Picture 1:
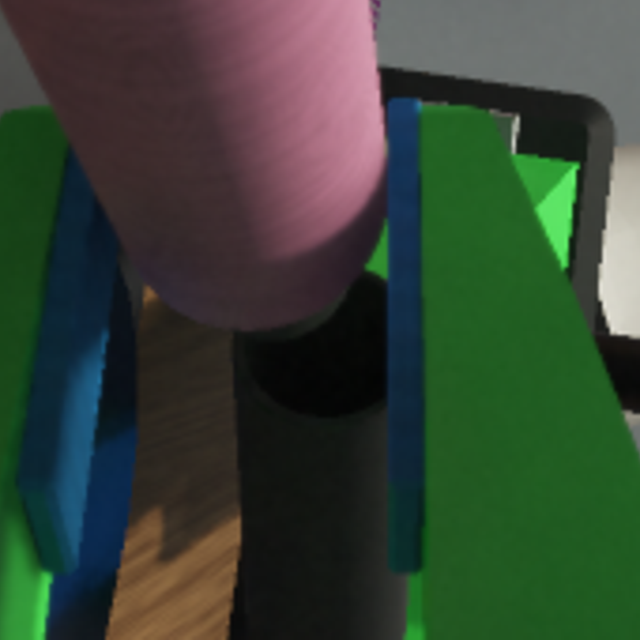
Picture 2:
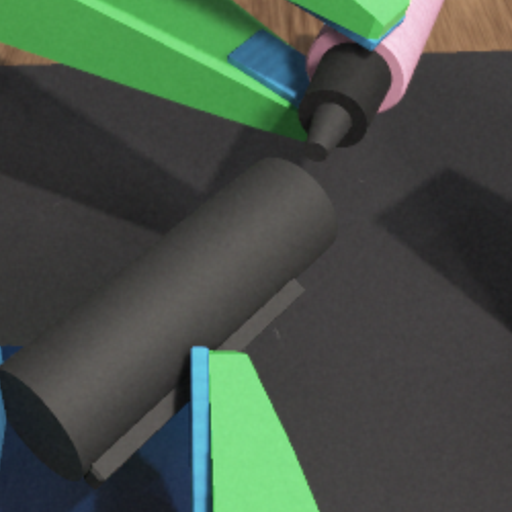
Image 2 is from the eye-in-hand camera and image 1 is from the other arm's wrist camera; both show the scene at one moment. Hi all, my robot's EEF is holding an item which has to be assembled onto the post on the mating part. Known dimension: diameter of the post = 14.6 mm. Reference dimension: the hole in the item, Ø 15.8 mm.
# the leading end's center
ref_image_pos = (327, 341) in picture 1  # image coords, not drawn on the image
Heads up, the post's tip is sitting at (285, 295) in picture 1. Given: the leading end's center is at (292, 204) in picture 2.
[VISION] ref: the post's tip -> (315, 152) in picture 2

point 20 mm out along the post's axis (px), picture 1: (304, 358)
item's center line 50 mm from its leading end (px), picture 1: (326, 602)
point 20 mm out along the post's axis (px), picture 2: (278, 227)
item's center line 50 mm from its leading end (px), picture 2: (65, 399)
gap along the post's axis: 16.5 mm
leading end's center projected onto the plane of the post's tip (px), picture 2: (322, 144)
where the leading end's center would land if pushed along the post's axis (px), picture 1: (314, 287)
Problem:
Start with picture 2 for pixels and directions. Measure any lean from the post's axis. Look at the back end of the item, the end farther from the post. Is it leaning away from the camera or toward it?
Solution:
Away
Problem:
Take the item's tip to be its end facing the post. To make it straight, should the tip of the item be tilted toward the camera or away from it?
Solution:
The tip should be tilted 5° away from the camera.
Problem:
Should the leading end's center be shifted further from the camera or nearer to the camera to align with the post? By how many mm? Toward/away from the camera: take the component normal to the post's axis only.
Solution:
further, 2.5 mm
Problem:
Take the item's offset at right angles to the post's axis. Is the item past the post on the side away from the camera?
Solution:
No
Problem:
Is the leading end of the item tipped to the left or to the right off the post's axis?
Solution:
right
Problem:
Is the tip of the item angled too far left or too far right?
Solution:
Too far right
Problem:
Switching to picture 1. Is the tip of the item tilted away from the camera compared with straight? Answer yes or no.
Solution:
yes
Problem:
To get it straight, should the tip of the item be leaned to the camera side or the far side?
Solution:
Lean it 17° to the camera side.
